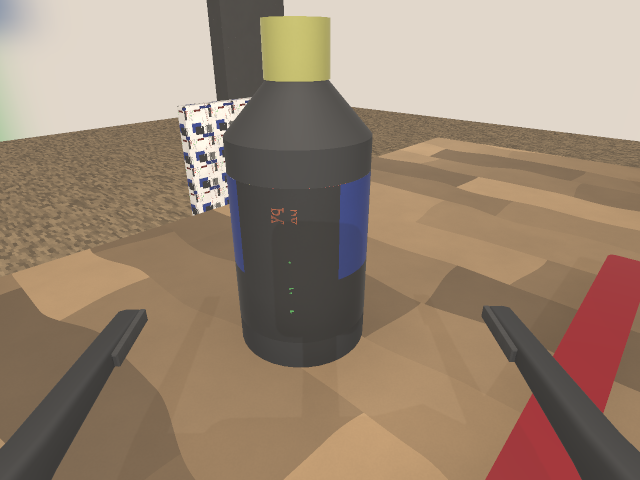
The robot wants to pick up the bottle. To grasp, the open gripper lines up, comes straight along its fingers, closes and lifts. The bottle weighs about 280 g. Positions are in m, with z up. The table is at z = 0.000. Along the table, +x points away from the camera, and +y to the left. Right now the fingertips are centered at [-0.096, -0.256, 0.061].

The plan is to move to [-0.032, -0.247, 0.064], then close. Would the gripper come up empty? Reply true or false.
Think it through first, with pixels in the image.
Open fingertips: [178, 226] and [414, 225]
Their height above the table: 0.064 m
Way in: clear.
The fingers overlap it by 0.024 m from their tips.
Width at the pads: 0.062 m
Once gripped, the pads press on it about 20° from head-on.
Weight: about 280 g
Center of mass: [300, 223]
The pads can hold that.
Answer: false

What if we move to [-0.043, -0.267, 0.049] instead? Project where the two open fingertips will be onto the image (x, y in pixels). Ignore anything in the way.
[218, 266] and [458, 264]

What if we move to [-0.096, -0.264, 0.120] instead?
[136, 131] and [547, 129]

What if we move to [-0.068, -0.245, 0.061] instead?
[146, 271] and [428, 268]

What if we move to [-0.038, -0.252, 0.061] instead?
[186, 237] and [427, 235]

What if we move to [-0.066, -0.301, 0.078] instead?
[288, 229] and [578, 227]

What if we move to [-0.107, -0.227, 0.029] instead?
[65, 411] and [390, 407]

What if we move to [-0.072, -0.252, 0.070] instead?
[154, 255] and [450, 252]
